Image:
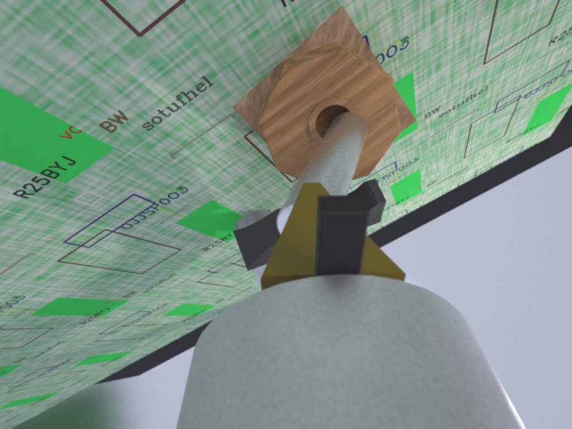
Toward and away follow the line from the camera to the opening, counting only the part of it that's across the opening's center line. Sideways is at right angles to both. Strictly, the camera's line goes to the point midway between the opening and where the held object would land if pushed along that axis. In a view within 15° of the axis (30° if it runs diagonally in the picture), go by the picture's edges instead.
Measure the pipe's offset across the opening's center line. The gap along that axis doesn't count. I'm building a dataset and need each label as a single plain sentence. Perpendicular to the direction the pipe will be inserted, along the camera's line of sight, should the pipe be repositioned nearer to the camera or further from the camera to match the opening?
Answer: It should be repositioned nearer to the camera.
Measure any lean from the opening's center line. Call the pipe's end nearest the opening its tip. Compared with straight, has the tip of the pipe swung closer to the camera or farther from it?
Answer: farther
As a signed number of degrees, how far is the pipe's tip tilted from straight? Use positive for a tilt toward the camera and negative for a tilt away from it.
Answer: -9°
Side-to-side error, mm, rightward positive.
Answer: 6.8 mm
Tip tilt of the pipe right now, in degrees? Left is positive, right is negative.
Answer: -17°
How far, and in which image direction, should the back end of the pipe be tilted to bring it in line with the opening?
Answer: 17° to the right
